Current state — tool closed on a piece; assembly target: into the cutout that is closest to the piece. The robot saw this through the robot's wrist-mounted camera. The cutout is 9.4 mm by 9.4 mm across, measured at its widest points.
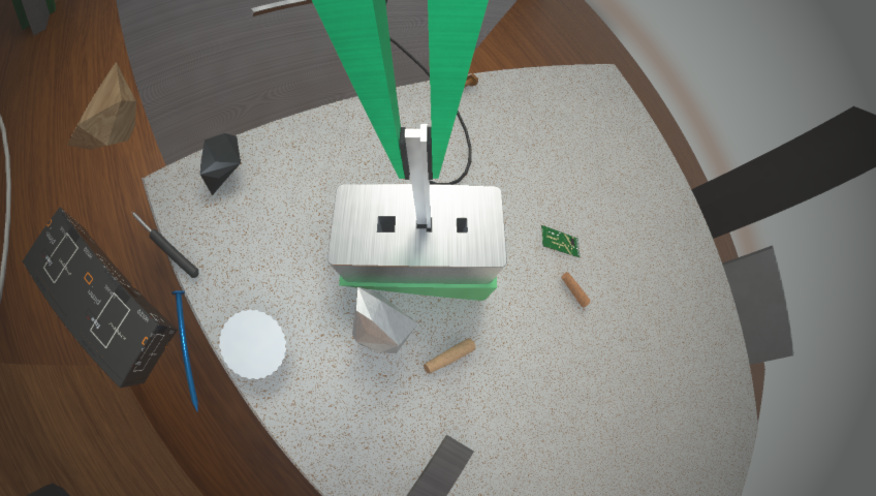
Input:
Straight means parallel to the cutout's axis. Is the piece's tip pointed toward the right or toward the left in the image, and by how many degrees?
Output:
Toward the right, 2°
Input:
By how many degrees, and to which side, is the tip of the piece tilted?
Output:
2° to the right
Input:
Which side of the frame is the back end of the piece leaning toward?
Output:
Left
